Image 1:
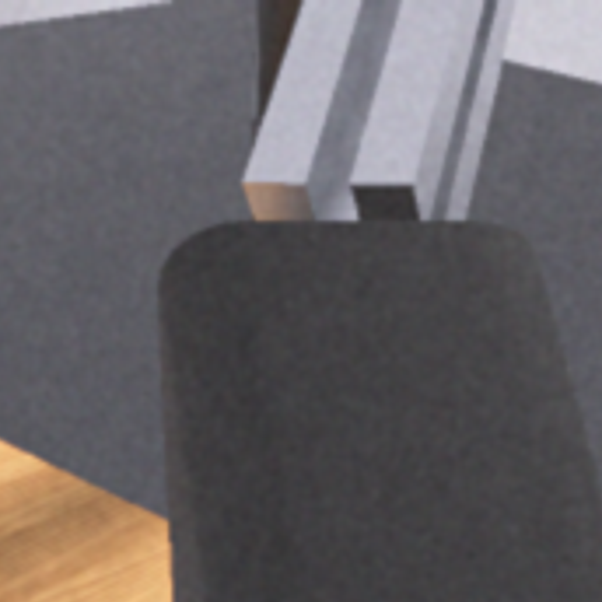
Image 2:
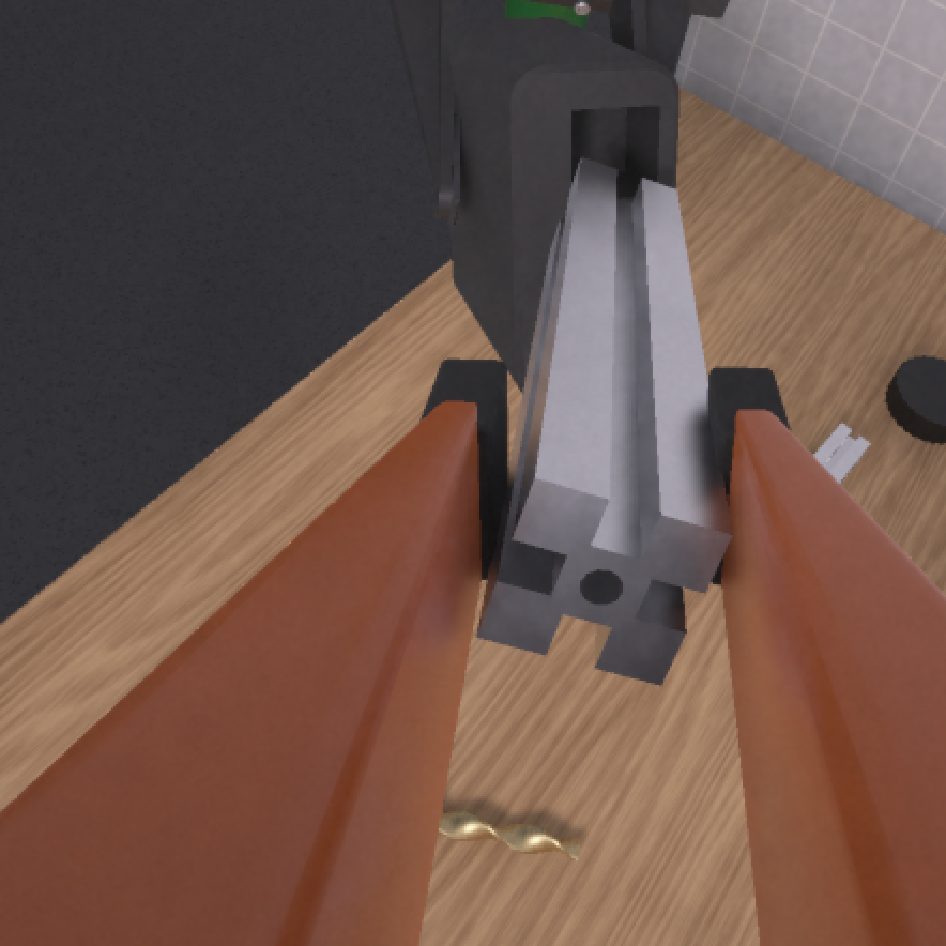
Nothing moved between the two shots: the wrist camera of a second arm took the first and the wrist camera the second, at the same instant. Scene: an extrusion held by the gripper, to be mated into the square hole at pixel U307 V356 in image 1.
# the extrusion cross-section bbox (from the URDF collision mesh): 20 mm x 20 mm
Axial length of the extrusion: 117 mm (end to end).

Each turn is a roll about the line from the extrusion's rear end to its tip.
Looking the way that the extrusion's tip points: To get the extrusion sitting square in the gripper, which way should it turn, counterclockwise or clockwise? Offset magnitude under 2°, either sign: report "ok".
counterclockwise
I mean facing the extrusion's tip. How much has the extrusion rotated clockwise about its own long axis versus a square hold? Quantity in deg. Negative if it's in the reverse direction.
-17
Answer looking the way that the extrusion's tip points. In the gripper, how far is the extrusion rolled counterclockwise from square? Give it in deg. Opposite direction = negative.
-17
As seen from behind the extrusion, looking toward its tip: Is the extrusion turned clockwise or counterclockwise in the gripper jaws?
clockwise
